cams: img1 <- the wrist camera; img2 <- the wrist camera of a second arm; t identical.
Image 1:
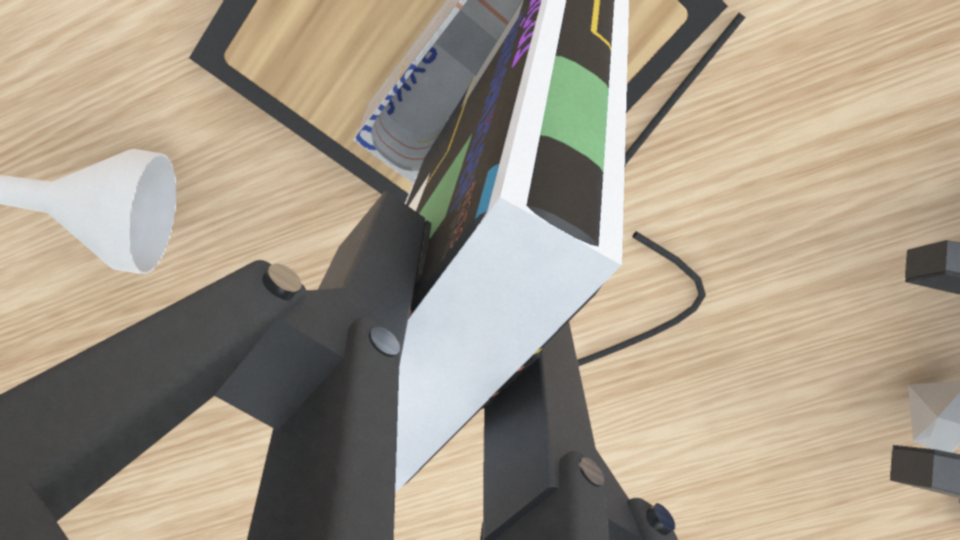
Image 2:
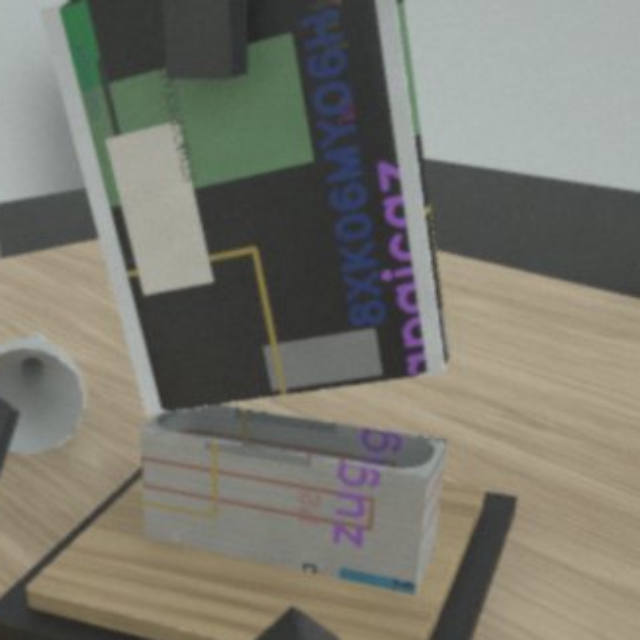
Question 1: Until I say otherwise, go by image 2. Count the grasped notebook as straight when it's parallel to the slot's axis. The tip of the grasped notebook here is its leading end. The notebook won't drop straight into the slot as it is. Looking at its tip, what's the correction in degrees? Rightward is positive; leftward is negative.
-13°
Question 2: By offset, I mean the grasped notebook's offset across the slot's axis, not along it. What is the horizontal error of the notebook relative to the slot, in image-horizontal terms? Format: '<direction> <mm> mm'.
right 0.9 mm
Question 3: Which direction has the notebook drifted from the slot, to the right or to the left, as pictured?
It has drifted to the right.
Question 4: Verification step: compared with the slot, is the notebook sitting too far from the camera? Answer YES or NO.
NO
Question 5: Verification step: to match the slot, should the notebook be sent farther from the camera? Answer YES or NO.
YES
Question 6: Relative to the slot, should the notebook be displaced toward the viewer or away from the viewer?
Away from the viewer
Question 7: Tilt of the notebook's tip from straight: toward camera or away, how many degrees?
Toward, 5°
